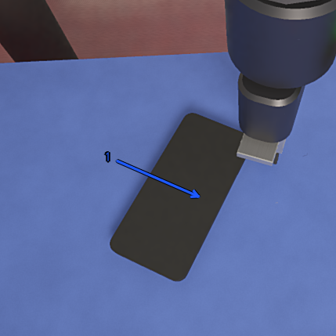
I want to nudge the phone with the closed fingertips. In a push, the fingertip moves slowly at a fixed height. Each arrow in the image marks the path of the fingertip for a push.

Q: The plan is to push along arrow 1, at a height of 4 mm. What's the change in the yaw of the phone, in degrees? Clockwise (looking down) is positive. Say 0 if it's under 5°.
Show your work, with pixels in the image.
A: The push goes from (117, 161) to (198, 196).
In the image, it goes mostly right.
The center of mass is at (185, 190).
The push's line passes through the center of mass.
Pushing right, through the center of mass, slides it with almost no turn.
Answer: 0
